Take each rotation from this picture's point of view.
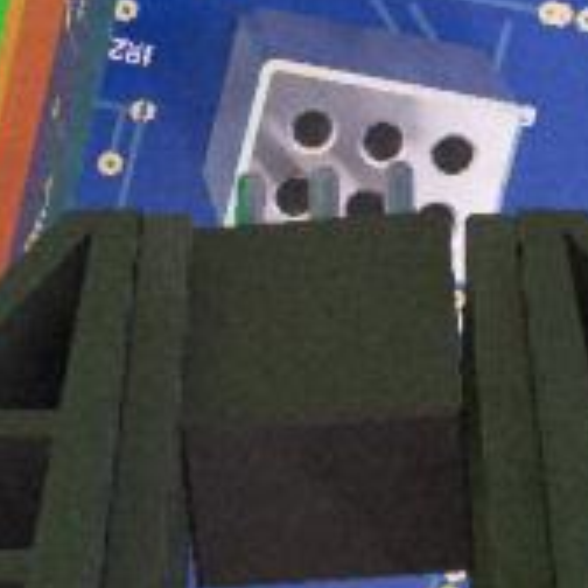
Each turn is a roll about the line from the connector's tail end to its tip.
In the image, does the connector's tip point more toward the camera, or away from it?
away

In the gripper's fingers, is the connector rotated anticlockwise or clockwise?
anticlockwise

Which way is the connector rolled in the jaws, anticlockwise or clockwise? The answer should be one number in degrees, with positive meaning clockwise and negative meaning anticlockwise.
-4.9
